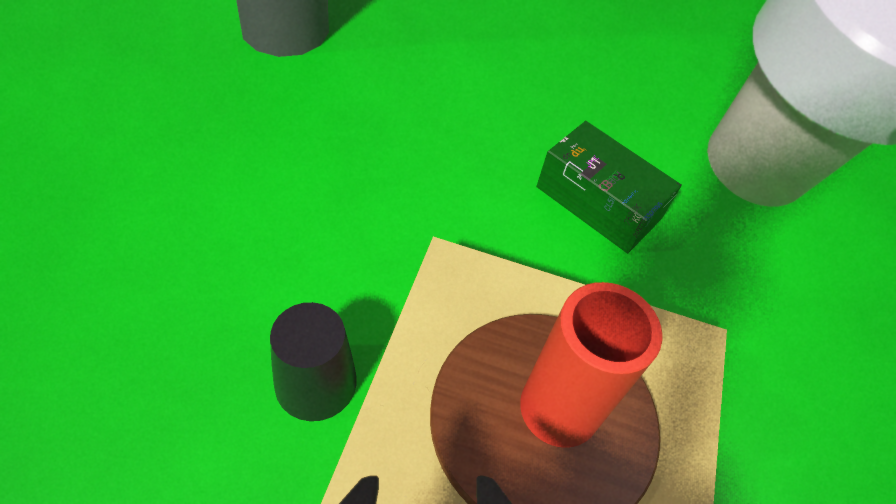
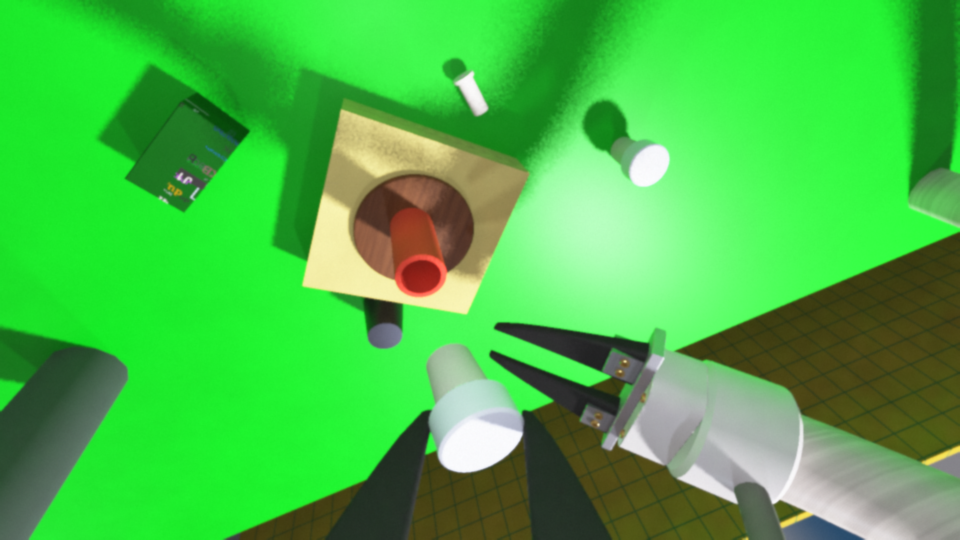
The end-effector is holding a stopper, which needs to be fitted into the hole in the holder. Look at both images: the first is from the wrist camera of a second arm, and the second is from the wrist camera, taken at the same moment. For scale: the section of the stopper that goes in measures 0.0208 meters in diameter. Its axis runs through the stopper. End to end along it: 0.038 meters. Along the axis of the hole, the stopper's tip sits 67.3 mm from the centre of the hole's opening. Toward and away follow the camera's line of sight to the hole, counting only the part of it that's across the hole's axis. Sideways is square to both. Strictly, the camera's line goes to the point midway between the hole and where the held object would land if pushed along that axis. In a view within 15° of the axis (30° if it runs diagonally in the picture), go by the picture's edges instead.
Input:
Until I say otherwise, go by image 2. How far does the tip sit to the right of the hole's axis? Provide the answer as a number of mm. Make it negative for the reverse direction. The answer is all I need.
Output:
+4.5
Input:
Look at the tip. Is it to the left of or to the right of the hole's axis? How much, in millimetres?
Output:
Right, 4.5 mm
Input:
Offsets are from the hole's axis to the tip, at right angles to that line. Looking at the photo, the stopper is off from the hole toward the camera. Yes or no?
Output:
Yes
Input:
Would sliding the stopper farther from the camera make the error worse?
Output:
No
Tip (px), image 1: (758, 161)
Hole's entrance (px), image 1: (612, 325)
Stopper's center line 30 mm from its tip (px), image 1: (877, 33)
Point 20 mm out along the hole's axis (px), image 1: (637, 284)
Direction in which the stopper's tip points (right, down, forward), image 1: [-0.12, 0.45, 0.89]
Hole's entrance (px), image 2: (421, 277)
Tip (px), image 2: (449, 361)
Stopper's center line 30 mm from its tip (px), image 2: (475, 423)
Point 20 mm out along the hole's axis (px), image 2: (425, 299)
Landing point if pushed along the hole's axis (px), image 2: (428, 268)
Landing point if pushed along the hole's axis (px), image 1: (632, 338)
